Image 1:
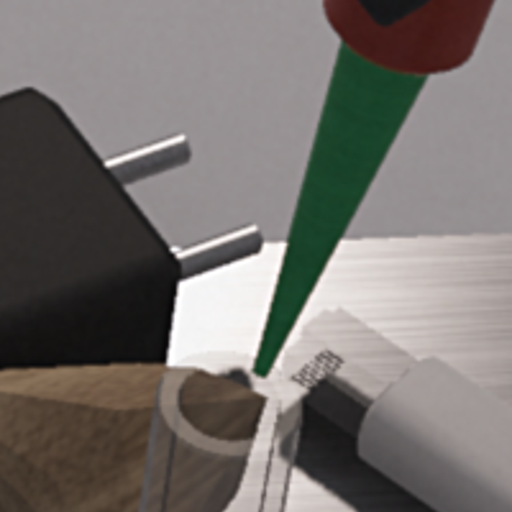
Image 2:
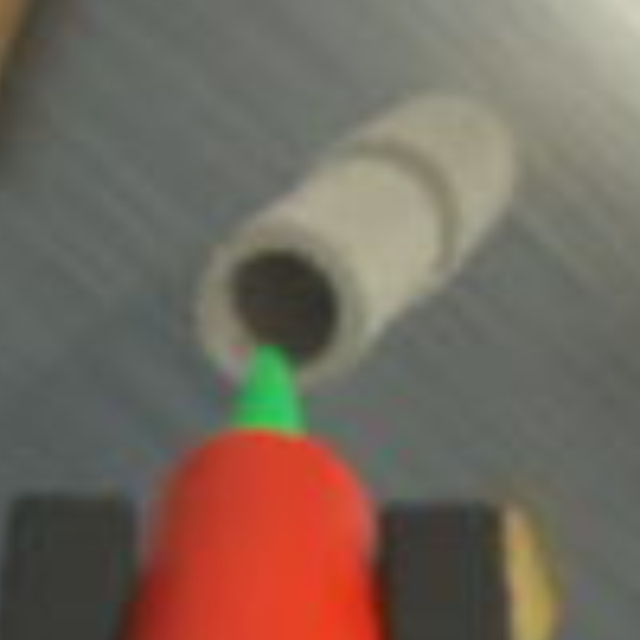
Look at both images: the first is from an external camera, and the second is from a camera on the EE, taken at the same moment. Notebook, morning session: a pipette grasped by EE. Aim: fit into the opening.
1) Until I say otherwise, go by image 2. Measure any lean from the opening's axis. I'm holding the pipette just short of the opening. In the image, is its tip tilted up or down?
Up
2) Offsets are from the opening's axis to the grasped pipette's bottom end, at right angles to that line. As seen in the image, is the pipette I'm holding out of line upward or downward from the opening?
downward
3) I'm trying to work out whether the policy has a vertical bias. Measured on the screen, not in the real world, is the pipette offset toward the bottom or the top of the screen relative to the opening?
Bottom
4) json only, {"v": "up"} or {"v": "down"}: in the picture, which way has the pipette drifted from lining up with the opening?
{"v": "down"}
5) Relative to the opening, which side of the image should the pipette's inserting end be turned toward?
Right
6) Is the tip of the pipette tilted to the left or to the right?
The tip is tilted to the left.
